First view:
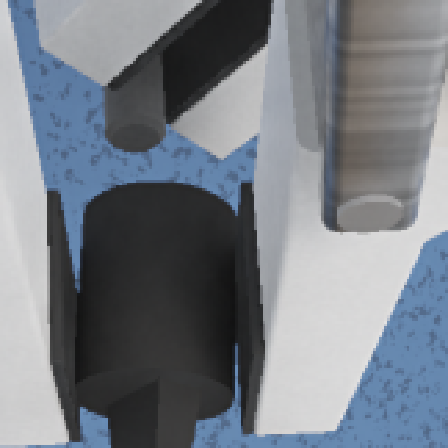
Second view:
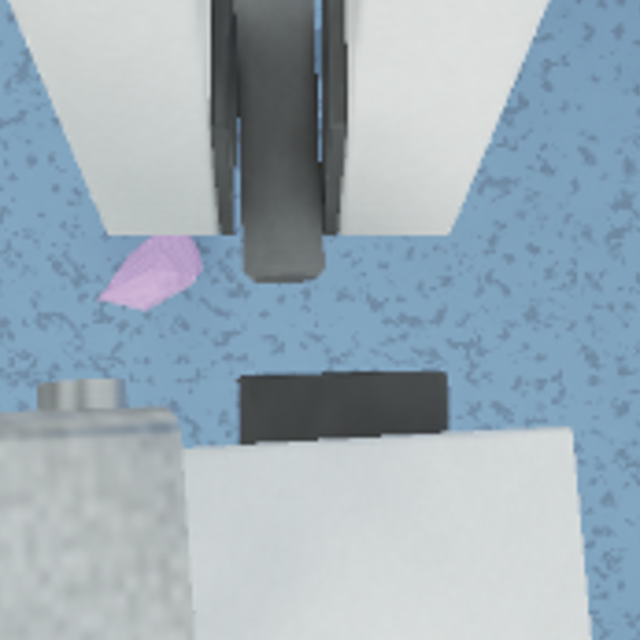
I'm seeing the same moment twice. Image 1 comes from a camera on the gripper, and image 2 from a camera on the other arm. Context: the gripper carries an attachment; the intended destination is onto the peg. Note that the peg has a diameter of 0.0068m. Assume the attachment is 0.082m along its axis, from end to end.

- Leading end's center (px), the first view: (160, 218)
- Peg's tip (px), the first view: (135, 139)
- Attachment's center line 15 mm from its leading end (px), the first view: (155, 342)
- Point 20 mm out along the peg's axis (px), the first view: (142, 298)
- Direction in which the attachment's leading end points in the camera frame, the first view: [0.03, -0.95, 0.30]
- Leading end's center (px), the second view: (342, 373)
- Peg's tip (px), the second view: (284, 279)
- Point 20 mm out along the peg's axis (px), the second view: (293, 522)
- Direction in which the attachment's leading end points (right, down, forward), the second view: [-0.02, -1.00, 0.05]
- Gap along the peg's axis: 7.9 mm
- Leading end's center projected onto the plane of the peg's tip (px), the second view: (338, 279)
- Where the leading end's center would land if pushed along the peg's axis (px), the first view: (157, 158)

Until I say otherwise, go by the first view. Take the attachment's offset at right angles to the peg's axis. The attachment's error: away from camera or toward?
Away from the camera.

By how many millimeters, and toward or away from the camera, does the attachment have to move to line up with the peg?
4.0 mm toward the camera.

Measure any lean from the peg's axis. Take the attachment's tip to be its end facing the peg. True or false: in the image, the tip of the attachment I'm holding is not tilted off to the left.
True

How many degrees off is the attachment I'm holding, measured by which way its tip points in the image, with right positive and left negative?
5°

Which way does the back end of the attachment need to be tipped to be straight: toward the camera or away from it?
The back end needs to be tipped toward the camera.

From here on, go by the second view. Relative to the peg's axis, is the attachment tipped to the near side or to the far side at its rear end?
Far side
